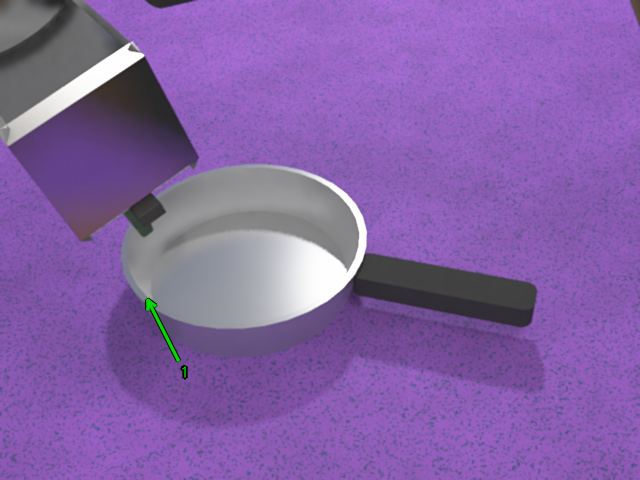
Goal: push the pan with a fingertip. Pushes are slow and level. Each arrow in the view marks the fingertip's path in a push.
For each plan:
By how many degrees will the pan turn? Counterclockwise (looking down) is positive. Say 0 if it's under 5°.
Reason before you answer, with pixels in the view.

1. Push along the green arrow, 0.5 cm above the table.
Center of mass: (259, 268)
Path: (178, 360) to (147, 300)
Looking along the push, its line passes 6.8 cm left of the center of mass.
Pushing on the left turns it clockwise.
Answer: -13
